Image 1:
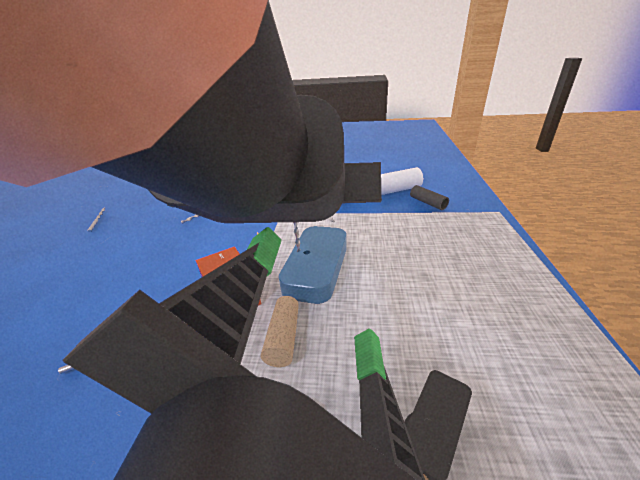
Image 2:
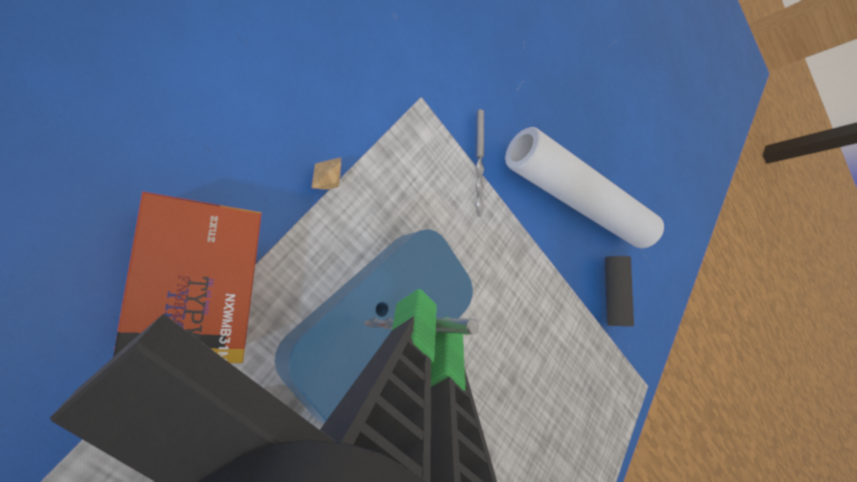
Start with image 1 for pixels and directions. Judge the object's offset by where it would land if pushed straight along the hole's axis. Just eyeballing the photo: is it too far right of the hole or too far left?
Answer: It's too far left.

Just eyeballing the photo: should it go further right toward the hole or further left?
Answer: It should go further right.

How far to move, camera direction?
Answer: 9.0 mm away from the camera.

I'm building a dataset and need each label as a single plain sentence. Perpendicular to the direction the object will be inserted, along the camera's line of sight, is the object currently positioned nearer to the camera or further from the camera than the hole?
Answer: It is positioned nearer to the camera.

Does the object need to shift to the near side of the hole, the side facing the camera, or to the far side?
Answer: far
